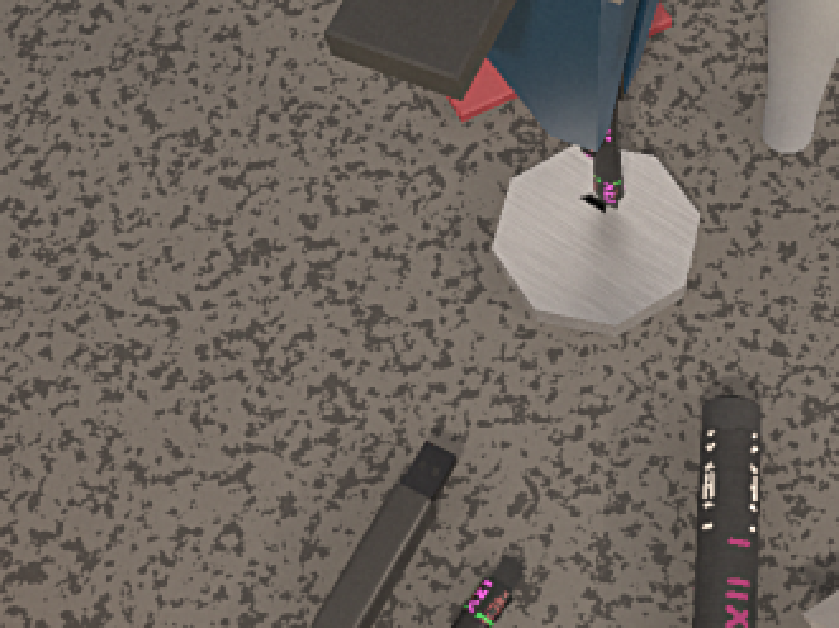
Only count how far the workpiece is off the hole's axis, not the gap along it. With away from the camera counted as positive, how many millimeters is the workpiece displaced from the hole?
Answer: -1.7 mm
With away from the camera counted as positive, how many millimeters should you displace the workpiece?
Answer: 1.7 mm
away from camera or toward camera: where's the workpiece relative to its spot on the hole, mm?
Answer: toward camera, 1.7 mm
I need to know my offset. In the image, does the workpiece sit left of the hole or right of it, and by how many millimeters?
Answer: Right of it, 3.4 mm
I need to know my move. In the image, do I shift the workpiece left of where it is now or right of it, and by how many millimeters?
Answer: Left of it, 3.4 mm
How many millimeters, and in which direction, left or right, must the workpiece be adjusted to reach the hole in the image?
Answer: 3.4 mm, left
